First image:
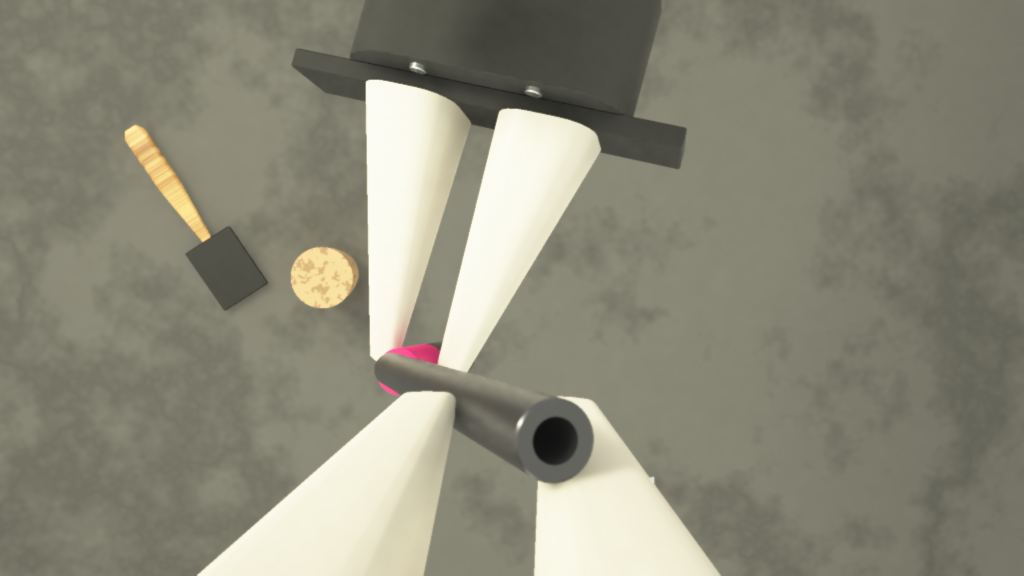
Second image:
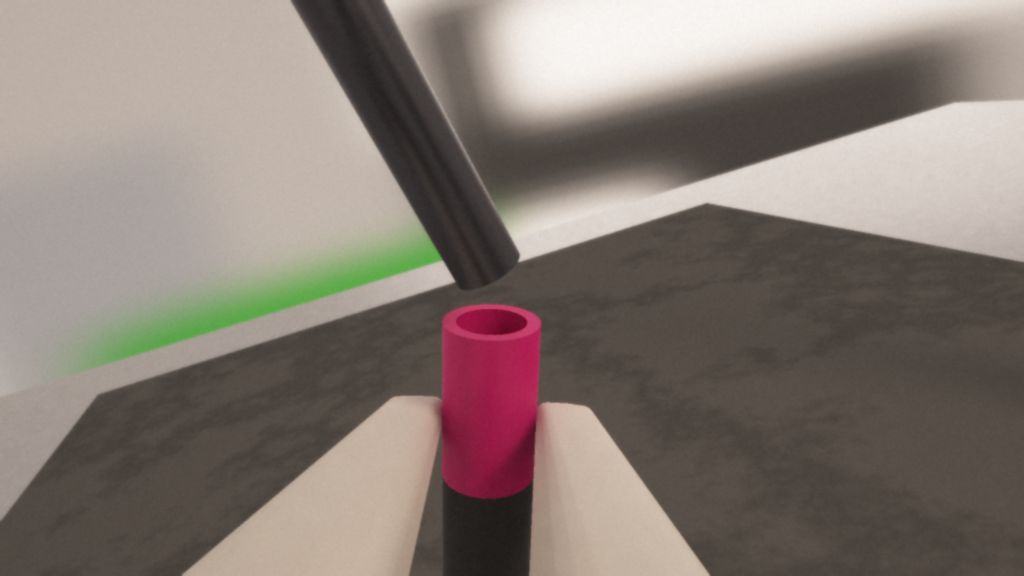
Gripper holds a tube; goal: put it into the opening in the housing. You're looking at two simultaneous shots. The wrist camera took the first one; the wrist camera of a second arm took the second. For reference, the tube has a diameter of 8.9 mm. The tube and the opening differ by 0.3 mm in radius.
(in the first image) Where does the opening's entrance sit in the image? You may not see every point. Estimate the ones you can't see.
[398, 371]

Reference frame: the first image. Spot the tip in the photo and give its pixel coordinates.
[391, 369]

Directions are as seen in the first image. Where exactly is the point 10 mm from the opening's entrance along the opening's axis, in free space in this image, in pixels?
[384, 374]

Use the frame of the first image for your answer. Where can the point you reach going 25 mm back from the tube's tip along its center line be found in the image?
[405, 375]

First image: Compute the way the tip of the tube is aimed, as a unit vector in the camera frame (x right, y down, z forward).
[-0.29, 0.04, 0.96]

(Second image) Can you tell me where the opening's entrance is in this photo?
[491, 321]

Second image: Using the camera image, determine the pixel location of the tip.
[488, 269]

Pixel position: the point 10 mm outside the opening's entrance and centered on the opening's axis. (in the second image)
[493, 247]

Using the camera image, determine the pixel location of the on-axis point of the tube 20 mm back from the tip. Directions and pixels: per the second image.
[409, 128]

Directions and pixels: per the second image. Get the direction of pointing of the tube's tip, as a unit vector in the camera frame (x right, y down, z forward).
[0.44, 0.80, 0.40]

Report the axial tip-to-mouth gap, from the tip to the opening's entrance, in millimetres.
7.6

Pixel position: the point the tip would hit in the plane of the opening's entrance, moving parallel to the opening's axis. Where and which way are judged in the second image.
[487, 325]

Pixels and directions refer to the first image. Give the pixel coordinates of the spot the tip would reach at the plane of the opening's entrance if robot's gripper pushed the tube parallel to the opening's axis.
[401, 367]

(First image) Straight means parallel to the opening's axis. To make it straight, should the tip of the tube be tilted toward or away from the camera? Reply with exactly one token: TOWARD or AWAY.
TOWARD

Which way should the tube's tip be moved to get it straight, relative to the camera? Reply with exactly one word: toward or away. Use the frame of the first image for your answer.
toward

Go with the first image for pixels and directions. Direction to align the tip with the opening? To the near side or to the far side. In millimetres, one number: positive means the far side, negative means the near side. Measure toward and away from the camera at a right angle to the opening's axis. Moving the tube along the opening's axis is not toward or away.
1.1

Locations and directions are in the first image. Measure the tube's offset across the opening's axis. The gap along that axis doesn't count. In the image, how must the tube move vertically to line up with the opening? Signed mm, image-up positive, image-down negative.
-1.1 mm

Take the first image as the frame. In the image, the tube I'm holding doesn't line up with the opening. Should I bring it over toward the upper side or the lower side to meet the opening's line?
lower
